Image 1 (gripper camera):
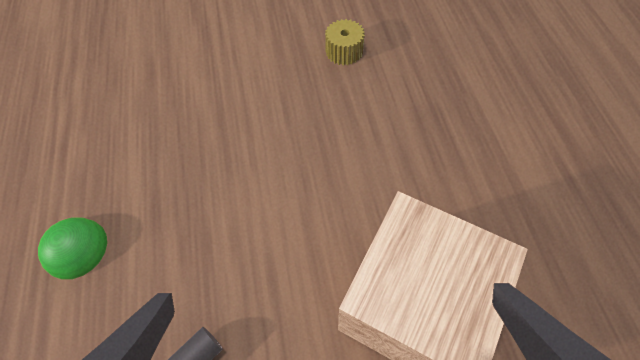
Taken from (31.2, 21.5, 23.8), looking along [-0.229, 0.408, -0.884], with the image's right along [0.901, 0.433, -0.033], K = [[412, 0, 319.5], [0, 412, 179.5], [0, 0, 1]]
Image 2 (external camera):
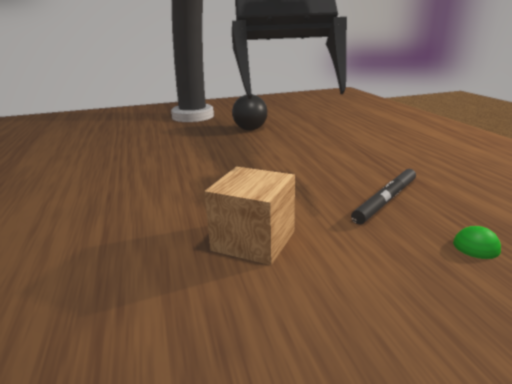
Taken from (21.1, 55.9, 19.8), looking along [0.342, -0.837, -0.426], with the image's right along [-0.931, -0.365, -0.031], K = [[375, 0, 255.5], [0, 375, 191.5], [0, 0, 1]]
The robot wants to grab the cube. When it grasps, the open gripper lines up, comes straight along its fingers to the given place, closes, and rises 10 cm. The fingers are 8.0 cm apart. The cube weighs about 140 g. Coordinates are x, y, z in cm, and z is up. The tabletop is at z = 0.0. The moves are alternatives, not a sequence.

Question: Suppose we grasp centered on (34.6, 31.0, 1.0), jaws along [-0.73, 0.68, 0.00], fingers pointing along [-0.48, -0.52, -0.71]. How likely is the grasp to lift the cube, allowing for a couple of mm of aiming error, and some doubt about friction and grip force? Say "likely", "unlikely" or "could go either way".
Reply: unlikely

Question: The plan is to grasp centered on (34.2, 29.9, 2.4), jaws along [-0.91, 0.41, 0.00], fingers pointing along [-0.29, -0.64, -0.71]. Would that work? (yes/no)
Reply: no
